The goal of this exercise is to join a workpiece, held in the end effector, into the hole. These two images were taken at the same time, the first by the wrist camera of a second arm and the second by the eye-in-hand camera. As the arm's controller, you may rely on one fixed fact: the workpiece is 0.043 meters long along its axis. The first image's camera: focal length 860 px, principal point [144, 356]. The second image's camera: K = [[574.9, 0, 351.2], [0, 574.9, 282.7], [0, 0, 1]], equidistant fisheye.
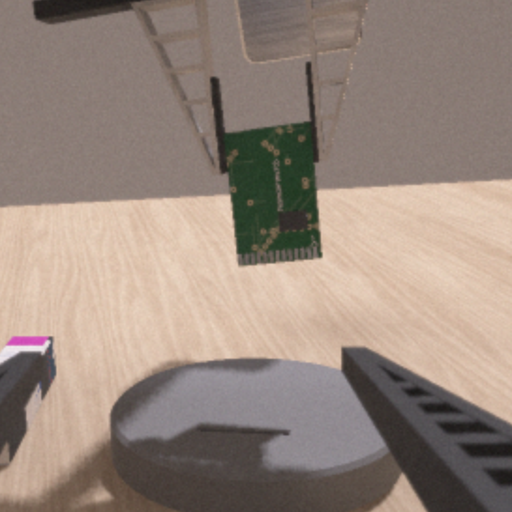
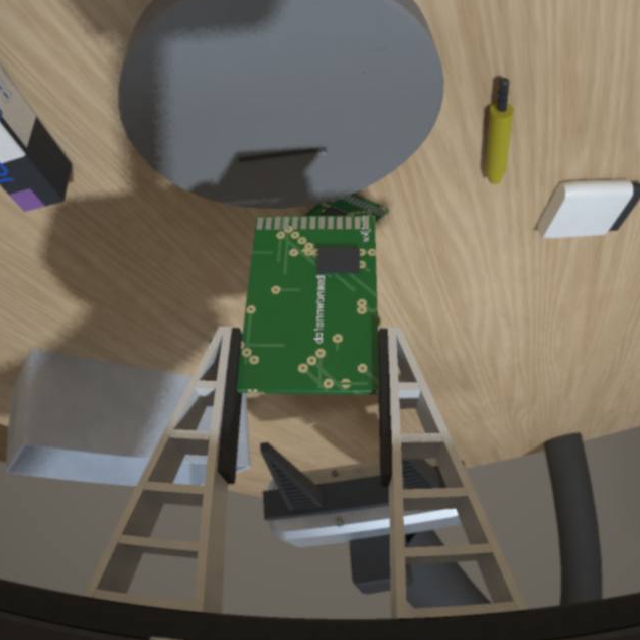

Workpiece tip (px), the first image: [279, 262]
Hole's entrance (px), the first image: [243, 430]
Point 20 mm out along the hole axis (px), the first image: [243, 371]
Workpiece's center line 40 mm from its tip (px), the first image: [267, 136]
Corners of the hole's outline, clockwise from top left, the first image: [199, 426], [288, 430], [288, 434], [198, 430]
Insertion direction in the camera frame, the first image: [0.04, 0.94, 0.35]
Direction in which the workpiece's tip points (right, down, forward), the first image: [0.13, 0.96, 0.24]
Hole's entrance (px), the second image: [281, 155]
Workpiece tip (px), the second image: [315, 217]
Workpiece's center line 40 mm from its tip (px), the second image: [308, 379]
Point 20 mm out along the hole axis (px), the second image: [284, 206]
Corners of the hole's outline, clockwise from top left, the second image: [237, 159], [324, 148], [325, 153], [238, 164]
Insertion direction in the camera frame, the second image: [-0.12, -0.87, 0.47]
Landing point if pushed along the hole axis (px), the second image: [302, 82]
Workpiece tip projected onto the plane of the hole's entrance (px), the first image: [277, 394]

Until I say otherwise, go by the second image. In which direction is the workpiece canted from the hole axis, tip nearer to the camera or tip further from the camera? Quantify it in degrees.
Further, 5.0°

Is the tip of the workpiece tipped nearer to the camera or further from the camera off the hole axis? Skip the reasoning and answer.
Further

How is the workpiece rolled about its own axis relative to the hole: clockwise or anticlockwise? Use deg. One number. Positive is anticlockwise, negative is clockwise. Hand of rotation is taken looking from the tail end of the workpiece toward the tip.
-1.7

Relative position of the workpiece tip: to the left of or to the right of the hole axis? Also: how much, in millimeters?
Right, 7.7 mm

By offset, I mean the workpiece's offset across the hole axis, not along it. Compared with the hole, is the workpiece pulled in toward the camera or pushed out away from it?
Pulled in

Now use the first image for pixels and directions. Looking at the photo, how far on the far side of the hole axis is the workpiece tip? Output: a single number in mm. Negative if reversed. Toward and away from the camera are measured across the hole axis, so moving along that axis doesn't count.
29.5

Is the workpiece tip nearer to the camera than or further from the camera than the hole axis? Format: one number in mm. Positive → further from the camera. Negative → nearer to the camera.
29.5
